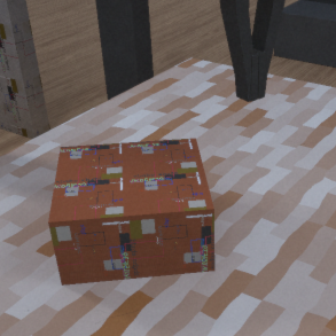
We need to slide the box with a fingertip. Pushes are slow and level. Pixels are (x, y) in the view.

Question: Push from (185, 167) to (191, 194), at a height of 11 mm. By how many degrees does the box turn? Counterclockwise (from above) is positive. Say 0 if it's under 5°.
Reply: -14
